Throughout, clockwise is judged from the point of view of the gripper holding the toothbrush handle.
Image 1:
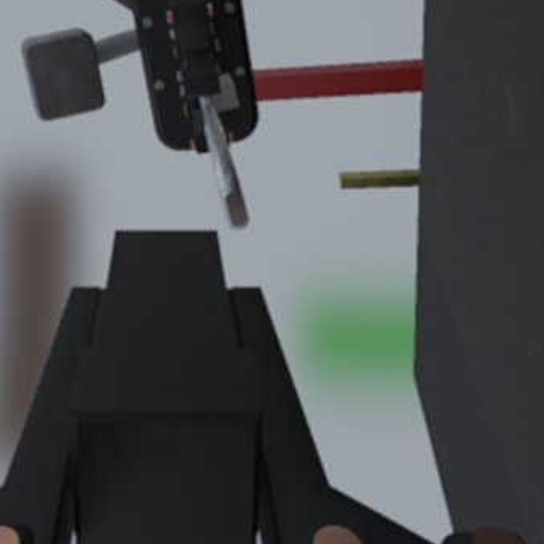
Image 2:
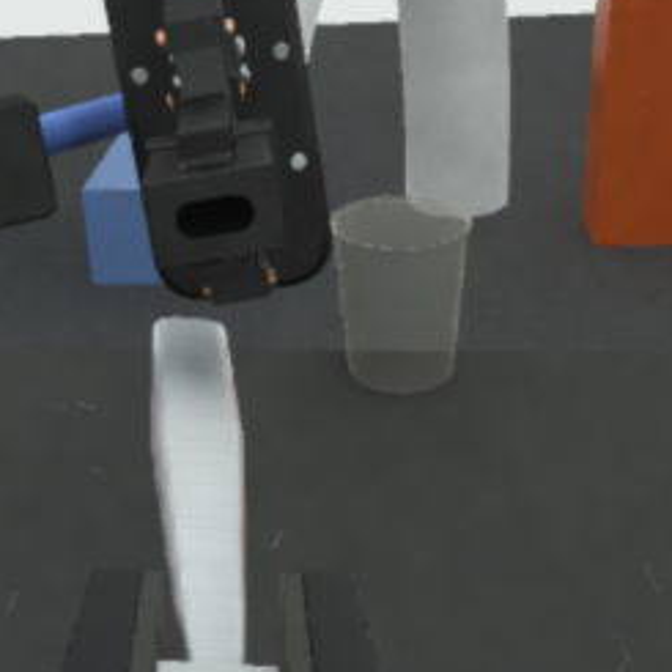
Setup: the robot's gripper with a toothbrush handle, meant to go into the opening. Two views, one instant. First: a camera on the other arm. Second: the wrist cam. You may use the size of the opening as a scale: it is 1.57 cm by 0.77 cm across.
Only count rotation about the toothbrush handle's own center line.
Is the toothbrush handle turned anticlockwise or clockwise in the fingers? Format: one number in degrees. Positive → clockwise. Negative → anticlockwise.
+5
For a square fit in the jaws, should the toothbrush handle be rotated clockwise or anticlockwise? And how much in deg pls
anticlockwise, 5°
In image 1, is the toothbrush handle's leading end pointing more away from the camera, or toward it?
toward
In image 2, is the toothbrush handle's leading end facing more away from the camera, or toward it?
away
